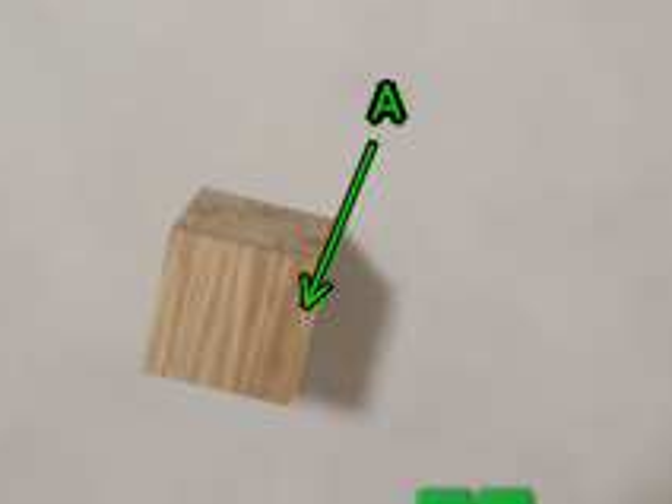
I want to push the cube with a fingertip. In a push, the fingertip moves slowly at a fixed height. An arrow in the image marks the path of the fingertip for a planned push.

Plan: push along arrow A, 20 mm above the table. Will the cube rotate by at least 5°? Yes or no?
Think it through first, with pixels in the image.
The push goes from (372, 144) to (306, 304).
In the image, it goes mostly down.
The center of mass is at (244, 291).
The push's line passes right of the center of mass.
Pushing down, right of the center of mass, turns it clockwise.
Answer: Yes
